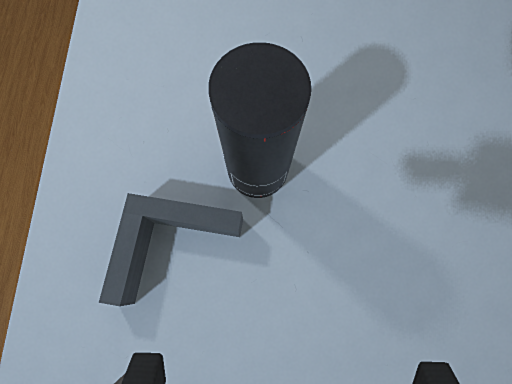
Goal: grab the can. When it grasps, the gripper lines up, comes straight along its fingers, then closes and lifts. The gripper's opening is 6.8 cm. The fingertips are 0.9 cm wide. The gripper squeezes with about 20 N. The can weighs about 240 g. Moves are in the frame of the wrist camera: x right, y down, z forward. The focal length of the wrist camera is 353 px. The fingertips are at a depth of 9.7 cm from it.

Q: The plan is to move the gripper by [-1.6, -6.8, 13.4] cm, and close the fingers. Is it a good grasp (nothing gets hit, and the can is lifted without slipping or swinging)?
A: No.

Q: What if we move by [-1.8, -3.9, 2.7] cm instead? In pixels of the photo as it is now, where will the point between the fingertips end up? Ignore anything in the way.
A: [230, 220]

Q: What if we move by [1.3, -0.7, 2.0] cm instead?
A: [323, 319]

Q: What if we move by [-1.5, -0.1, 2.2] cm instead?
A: [238, 335]

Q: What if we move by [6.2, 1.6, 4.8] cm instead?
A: [431, 352]
